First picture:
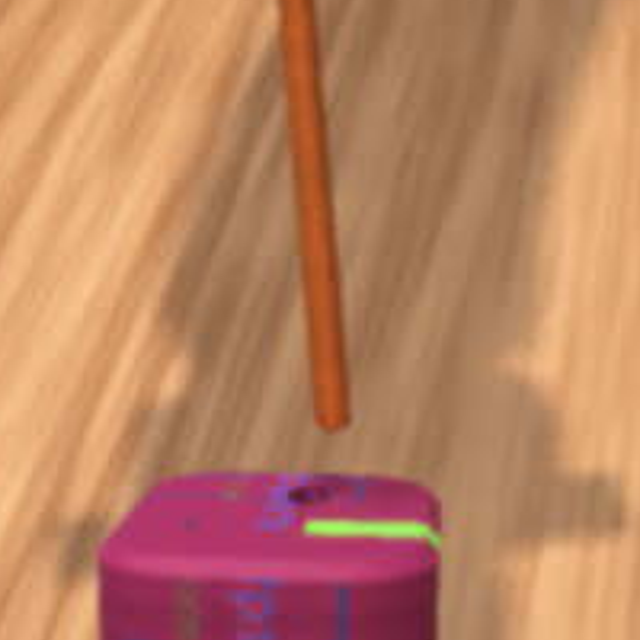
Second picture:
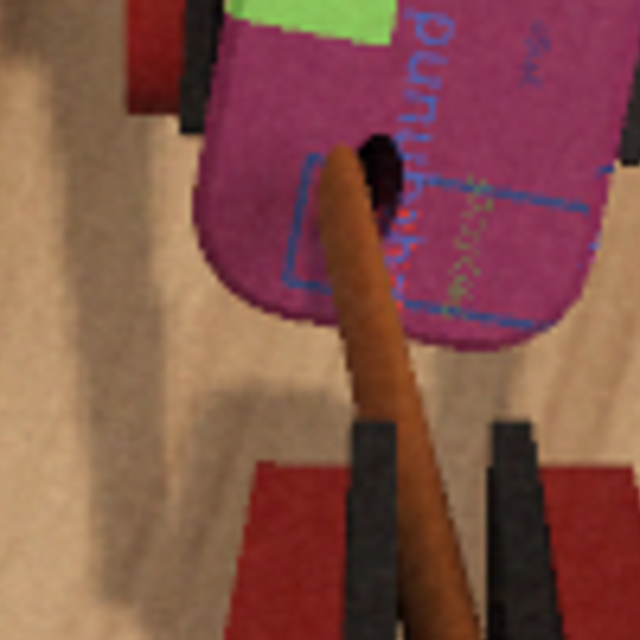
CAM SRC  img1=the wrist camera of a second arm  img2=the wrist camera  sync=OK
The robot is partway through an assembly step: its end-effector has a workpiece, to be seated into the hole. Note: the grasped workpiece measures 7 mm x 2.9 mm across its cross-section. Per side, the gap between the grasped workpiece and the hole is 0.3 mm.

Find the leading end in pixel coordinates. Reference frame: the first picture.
[333, 424]
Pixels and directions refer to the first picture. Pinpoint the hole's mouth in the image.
[309, 494]
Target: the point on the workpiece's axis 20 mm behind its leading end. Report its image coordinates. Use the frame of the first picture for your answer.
[311, 168]
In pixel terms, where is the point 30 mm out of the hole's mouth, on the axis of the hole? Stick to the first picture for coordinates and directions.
[311, 112]
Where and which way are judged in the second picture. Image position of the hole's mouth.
[371, 195]
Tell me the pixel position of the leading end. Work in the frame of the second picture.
[340, 202]
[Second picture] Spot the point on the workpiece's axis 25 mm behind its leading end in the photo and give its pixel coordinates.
[374, 348]
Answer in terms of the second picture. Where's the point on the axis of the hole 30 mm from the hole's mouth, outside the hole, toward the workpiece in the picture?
[364, 358]
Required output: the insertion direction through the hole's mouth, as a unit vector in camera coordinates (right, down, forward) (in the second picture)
[0.01, -0.20, 0.98]
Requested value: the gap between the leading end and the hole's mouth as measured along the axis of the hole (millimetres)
5.8
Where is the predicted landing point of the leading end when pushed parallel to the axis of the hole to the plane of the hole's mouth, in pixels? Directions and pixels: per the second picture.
[342, 175]
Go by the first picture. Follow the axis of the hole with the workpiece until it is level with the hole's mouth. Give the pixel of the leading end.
[332, 497]
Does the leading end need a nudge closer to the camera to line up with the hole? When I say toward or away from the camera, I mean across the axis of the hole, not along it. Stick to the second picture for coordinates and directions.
No
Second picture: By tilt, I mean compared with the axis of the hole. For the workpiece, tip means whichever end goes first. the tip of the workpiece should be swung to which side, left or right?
right
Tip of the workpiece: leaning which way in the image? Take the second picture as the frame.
Left
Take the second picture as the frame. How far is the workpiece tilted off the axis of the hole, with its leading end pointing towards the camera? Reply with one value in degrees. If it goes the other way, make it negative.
1
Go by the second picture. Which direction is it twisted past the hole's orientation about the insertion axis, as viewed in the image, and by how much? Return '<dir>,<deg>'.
counterclockwise,10
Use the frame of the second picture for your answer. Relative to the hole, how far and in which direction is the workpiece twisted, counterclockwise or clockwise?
It's twisted 10° counterclockwise.
